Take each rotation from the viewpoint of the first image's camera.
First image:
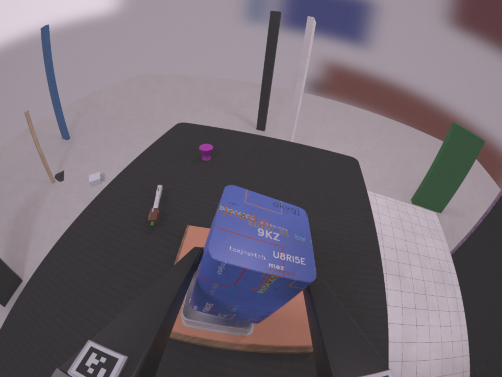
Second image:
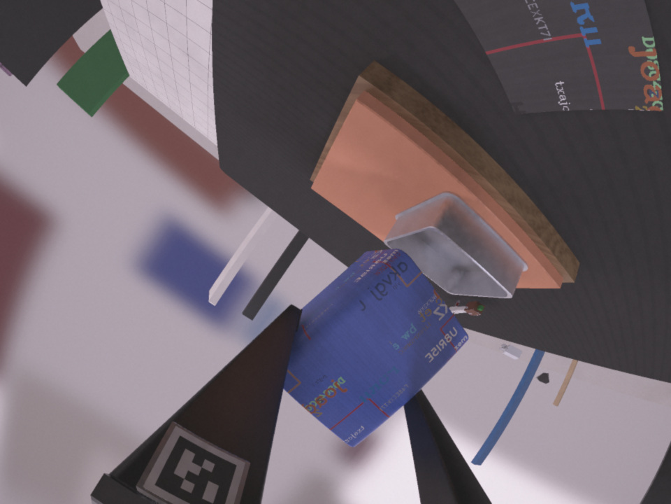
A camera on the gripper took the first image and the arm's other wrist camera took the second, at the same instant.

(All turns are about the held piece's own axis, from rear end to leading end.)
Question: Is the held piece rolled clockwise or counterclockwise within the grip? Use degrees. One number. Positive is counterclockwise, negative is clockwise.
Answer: 0
